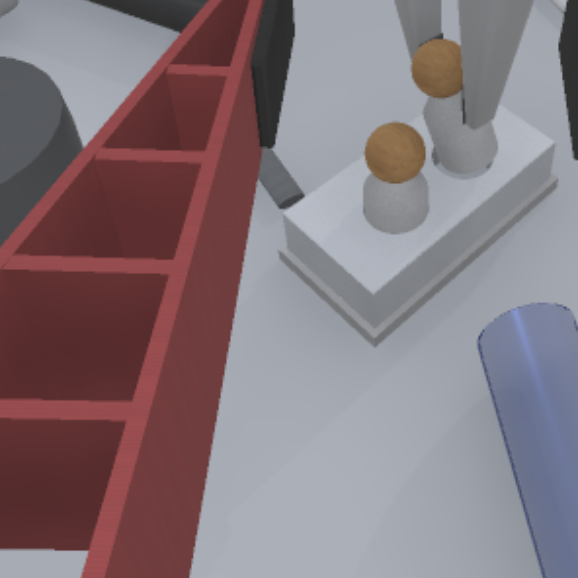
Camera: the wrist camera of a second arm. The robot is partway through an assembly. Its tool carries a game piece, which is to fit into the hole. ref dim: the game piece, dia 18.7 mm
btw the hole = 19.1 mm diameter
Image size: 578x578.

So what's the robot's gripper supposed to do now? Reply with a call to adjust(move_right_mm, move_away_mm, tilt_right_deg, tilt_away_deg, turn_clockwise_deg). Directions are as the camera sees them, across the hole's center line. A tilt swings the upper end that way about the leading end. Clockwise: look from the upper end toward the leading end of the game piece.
adjust(-1.7, 0.5, 16, -1, 0)
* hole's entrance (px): (462, 155)
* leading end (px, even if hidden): (468, 151)
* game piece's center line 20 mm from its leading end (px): (453, 105)
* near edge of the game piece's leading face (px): (467, 173)
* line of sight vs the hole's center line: 41°
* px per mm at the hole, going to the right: 3.2
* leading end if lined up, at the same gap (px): (463, 150)
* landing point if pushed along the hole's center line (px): (468, 157)
